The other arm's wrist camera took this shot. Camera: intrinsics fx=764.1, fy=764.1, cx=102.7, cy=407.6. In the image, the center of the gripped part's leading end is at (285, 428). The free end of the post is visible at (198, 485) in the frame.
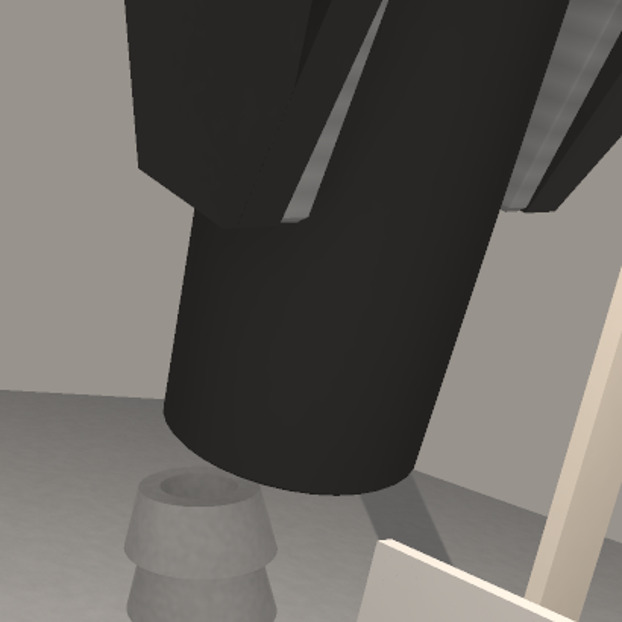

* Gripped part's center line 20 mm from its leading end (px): (344, 182)
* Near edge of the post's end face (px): (195, 506)
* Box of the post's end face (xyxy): [138, 466, 260, 506]
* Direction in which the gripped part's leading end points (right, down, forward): [-0.10, 0.89, 0.45]
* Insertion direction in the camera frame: [0.04, 0.97, 0.23]
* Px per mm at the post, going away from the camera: 3.5
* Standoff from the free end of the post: 7.8 mm
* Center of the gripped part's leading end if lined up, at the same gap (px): (197, 406)
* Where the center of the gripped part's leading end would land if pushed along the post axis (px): (284, 517)
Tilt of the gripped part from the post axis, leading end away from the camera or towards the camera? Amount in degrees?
12° away
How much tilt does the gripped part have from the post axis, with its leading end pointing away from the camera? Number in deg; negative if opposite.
12
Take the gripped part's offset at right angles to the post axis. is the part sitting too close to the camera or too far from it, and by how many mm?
too close to the camera, 7.8 mm
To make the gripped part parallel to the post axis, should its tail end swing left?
Yes
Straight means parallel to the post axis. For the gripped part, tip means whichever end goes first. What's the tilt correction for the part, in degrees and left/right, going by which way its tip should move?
11° right
